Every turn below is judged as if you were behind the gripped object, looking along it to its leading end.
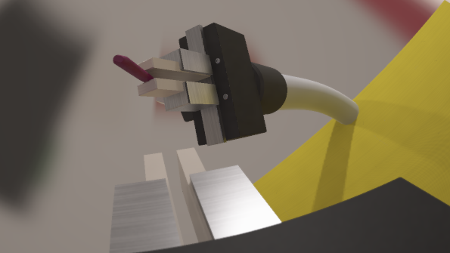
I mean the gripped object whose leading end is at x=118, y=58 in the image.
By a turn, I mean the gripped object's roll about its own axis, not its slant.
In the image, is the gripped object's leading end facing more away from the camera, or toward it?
toward
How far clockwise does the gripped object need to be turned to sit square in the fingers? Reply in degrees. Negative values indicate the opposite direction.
25.0
